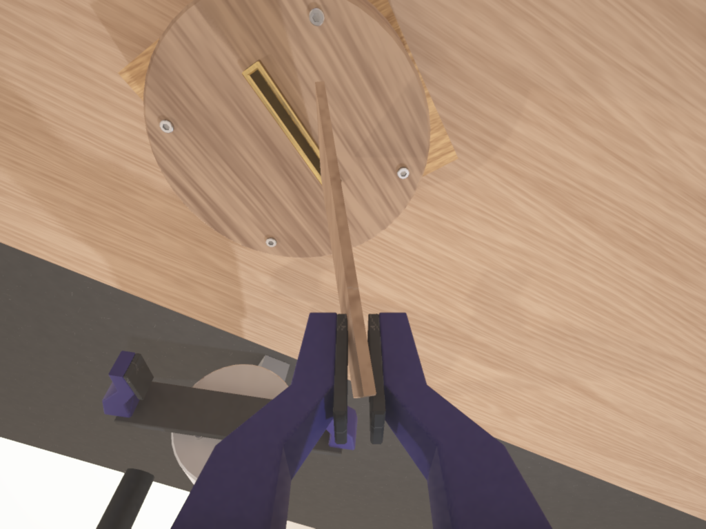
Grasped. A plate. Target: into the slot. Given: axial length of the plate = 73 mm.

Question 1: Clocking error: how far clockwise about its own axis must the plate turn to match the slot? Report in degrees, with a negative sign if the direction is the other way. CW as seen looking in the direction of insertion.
-31
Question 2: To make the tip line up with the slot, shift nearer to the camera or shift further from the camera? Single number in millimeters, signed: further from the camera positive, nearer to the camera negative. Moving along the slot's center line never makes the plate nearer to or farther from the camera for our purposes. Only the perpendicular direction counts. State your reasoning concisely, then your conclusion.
Tip at (322, 137), slot at (295, 134)
Gap along the axis ≈ 15.6 mm
Pushed straight in, it lands at (325, 119)
Its miss has a component of 22.3 px nearer to the camera
Scale that way ≈ 2.98 px/mm
Offset = 22.3 / 2.98 = 7.5 mm
Final answer: 7.5
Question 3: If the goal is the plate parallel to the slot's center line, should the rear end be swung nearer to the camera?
Yes
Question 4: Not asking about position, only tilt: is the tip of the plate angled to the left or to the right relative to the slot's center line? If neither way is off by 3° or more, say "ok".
Left
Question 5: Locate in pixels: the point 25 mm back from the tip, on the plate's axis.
(334, 213)
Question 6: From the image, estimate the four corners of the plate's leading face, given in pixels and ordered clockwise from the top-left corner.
(314, 81), (324, 80), (327, 177), (321, 177)
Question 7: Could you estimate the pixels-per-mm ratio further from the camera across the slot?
2.9
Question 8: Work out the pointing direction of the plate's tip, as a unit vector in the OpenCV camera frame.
[-0.15, -0.93, 0.32]
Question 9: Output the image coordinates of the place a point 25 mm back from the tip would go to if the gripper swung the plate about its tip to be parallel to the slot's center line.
(316, 176)
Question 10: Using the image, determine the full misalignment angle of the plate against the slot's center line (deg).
33
